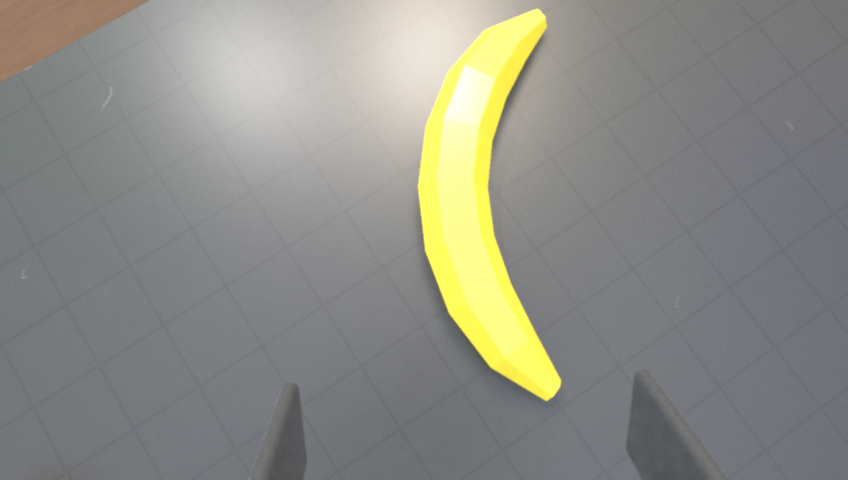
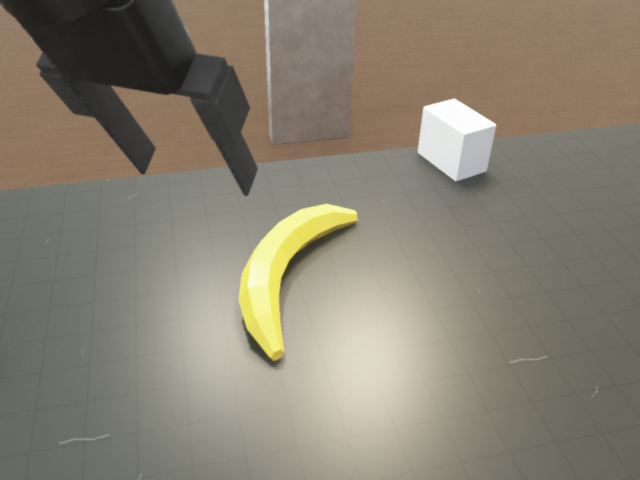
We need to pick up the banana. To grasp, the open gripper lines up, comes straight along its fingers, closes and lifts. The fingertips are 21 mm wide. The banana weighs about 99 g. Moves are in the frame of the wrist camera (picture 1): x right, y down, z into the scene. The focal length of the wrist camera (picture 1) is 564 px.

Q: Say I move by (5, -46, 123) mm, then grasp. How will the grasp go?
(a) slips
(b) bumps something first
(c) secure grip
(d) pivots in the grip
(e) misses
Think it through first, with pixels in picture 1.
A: Open fingertips: (376, 219) and (534, 214)
Their height above the table: 35 mm
Way in: clear.
Between the pads: nothing. They close 2 mm short of it.
Answer: e
